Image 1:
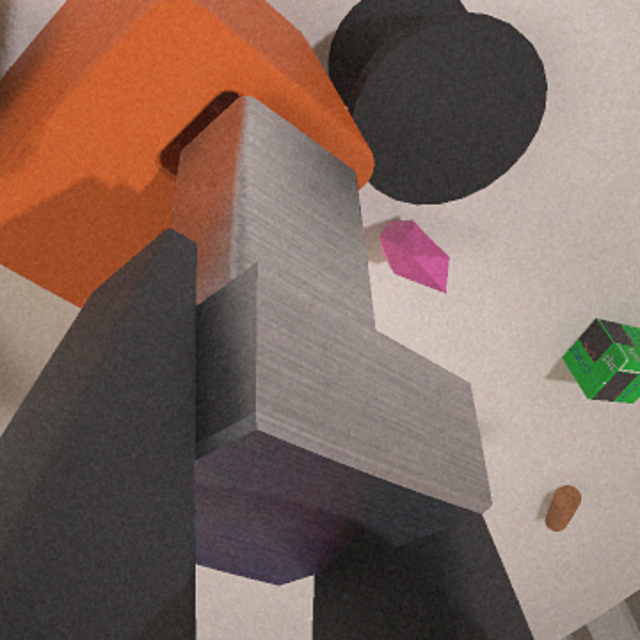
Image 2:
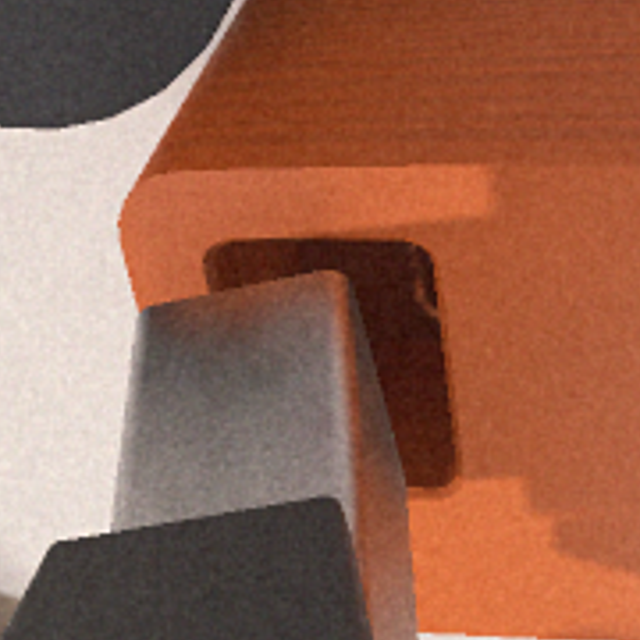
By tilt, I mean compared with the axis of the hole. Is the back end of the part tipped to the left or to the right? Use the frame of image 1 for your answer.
left
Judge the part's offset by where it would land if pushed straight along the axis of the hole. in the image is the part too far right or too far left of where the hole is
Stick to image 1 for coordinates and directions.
too far right
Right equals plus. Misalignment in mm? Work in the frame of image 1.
4.0 mm
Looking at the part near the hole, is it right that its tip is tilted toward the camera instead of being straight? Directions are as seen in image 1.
Yes
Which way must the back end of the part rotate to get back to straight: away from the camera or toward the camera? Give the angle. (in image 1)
Toward the camera, 4°
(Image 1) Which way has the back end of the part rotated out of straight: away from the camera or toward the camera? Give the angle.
Away from the camera, 4°
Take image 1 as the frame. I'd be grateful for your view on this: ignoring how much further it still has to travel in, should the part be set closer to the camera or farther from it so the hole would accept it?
farther
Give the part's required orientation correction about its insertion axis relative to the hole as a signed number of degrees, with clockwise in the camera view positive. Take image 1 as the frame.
4°
